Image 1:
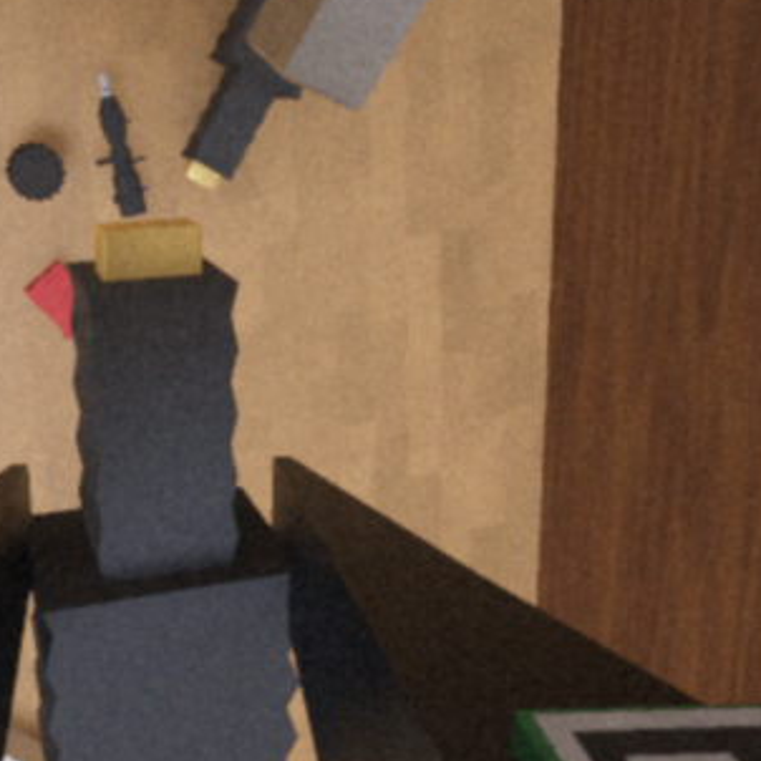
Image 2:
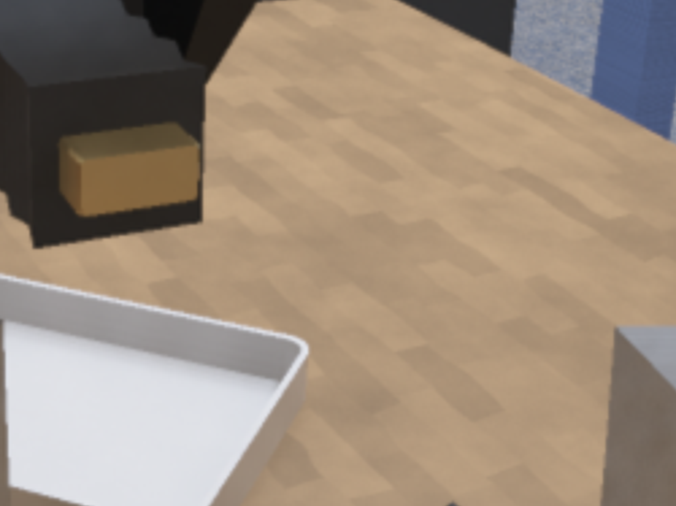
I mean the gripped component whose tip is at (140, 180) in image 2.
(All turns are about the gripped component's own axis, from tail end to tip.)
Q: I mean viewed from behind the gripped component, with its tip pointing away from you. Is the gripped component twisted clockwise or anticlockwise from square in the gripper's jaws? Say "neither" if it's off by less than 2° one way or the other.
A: clockwise
